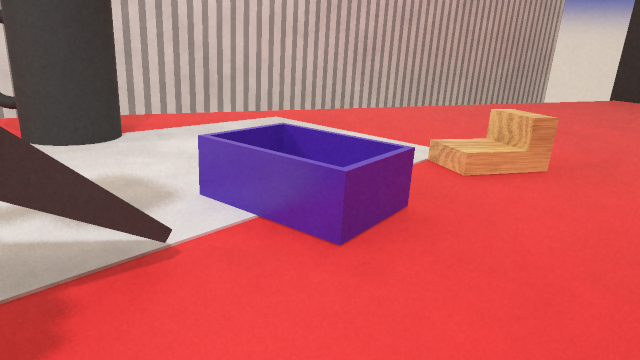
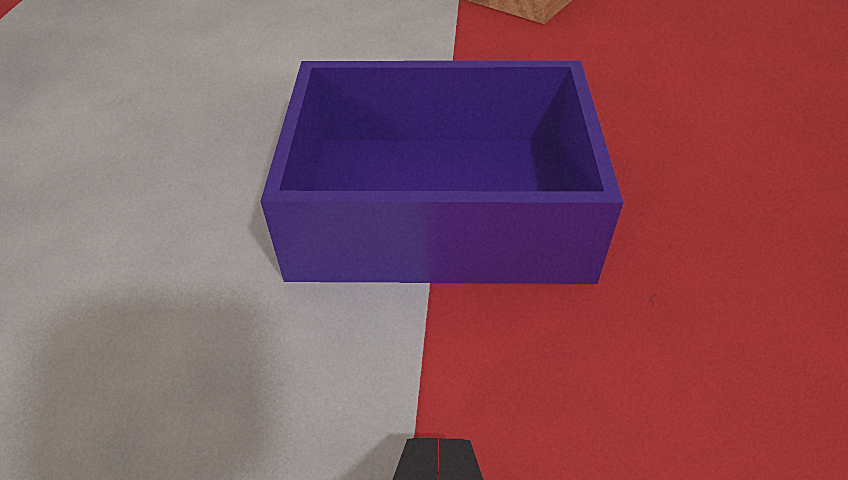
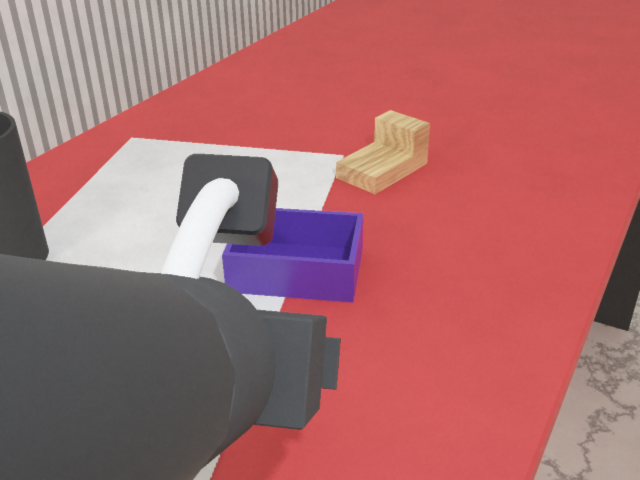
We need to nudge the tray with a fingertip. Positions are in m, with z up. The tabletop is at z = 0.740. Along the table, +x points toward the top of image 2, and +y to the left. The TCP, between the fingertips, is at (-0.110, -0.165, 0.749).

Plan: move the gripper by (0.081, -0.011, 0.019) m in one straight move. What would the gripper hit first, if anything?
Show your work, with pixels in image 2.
Path of the gripper's tip: (438, 447) to (471, 145)
Height above the table: 0.009 m to 0.028 m
After 0.054 m, a finger hits the tray at (442, 226).
Answer: The tray
